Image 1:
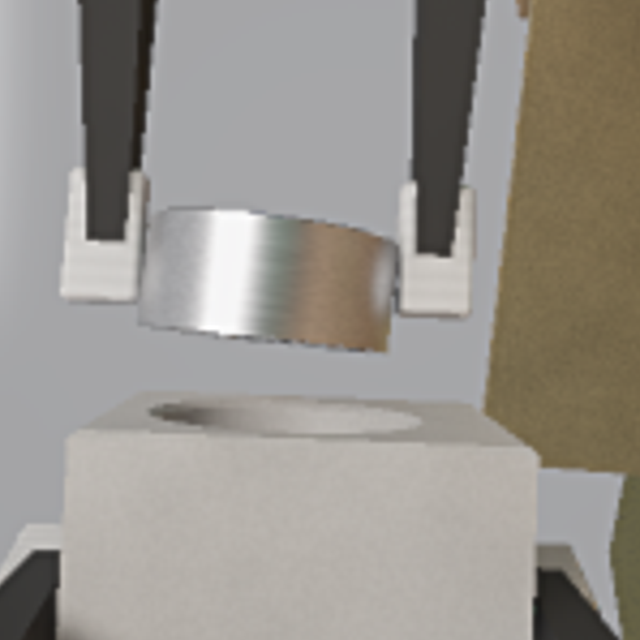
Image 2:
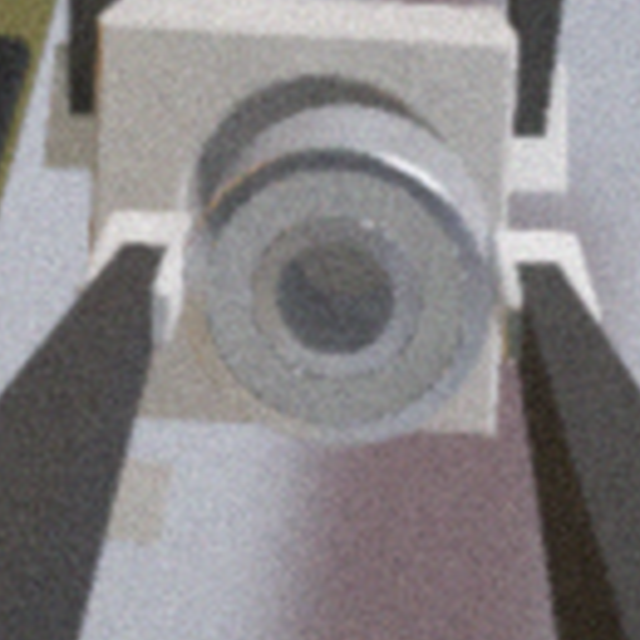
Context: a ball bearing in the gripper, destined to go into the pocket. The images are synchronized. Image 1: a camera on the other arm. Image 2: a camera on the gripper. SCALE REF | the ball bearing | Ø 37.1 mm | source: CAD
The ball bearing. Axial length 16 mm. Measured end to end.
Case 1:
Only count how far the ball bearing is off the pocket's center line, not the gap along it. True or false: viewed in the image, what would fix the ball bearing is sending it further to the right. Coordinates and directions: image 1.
True
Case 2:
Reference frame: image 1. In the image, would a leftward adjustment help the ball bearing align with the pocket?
No
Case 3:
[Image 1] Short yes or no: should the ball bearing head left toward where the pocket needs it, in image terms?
No
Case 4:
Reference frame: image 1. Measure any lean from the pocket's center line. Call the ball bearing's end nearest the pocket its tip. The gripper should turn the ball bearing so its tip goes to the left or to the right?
So the tip goes to the right.
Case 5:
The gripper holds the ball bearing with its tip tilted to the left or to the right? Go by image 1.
The tip is tilted to the left.
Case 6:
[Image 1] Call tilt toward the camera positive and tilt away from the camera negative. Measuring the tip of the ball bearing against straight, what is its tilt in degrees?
+4°
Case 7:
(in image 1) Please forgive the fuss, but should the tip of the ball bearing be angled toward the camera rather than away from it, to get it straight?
No
